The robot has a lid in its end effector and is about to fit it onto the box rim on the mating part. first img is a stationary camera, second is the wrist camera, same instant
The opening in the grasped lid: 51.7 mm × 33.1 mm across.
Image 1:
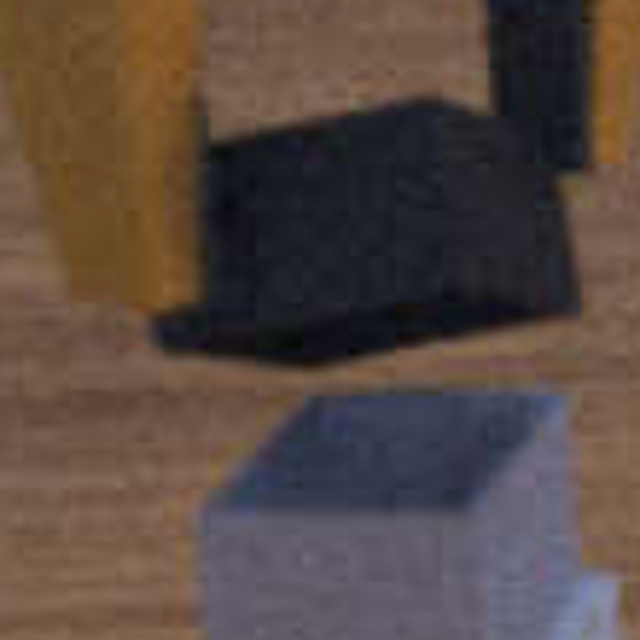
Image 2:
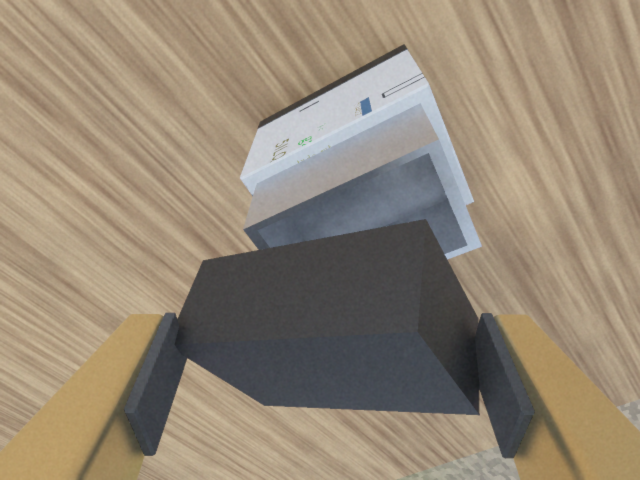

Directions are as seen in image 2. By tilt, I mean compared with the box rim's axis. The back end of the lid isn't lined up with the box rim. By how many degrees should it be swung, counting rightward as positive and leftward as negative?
+11.7°
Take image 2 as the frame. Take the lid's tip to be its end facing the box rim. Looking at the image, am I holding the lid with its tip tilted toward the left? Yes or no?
No
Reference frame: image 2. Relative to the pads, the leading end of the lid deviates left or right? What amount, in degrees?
10.9 deg right
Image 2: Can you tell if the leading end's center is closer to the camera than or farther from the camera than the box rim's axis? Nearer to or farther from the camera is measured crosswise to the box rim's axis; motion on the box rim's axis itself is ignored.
Farther
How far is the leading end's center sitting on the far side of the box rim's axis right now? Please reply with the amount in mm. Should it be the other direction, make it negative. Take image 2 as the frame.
+5
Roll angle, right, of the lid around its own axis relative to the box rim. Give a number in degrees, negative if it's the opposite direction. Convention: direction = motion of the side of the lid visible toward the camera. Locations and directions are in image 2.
+0.5
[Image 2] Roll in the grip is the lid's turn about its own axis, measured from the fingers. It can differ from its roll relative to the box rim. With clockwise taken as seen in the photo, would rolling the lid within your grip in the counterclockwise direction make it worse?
Yes
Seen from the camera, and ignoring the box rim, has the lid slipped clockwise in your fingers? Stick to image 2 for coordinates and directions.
No
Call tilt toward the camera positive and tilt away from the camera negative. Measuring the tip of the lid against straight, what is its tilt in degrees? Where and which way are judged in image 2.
+17.3°
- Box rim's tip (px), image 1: (390, 449)
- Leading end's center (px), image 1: (380, 332)
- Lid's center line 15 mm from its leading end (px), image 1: (359, 207)
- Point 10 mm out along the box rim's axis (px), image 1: (384, 365)
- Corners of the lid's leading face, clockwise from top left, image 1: (156, 353), (464, 288), (585, 313), (306, 372)
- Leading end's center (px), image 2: (337, 287)
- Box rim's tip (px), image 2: (363, 238)
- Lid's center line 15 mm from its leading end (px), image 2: (325, 347)
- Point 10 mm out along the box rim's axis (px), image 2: (365, 263)
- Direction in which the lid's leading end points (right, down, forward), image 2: [0.20, -0.79, 0.58]
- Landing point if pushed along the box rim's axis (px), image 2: (337, 257)
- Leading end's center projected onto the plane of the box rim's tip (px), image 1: (387, 429)
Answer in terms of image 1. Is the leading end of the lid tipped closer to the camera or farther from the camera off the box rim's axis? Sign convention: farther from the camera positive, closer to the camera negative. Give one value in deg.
-20.0
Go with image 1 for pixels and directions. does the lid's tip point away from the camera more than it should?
no
